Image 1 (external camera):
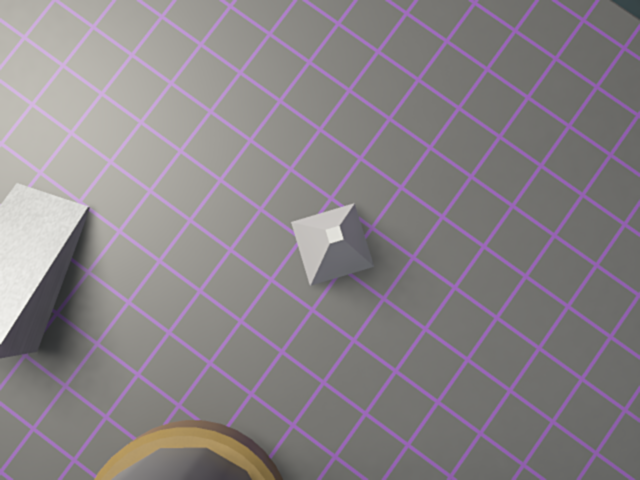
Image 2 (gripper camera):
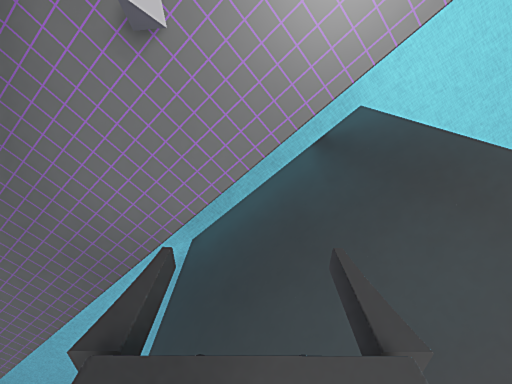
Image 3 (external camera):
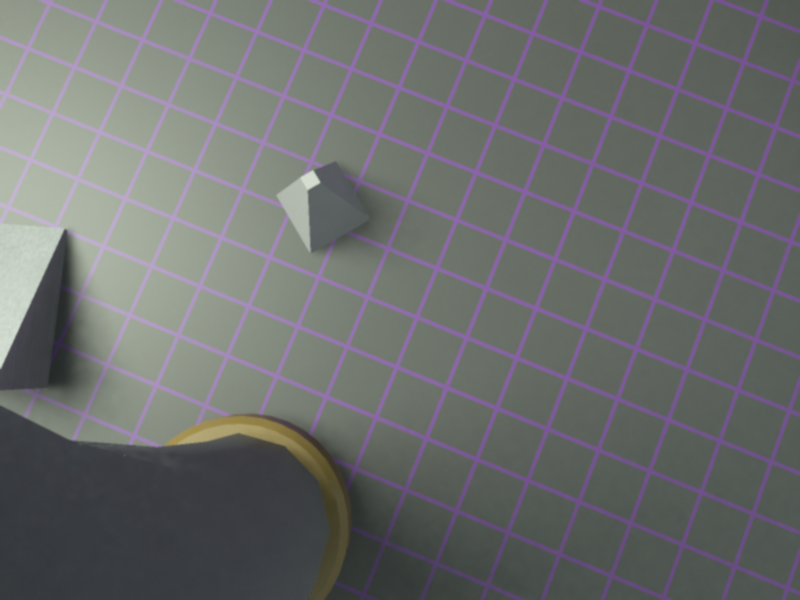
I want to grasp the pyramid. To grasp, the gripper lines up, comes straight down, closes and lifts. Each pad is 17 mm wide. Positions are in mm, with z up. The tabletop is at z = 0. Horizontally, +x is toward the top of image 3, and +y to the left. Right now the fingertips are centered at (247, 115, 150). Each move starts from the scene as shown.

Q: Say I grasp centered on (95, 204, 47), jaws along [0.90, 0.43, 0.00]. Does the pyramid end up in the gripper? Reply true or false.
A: false

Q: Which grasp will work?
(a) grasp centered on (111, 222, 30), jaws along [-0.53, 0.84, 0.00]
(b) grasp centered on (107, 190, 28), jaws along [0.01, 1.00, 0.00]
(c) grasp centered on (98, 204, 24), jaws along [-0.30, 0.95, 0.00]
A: (c)
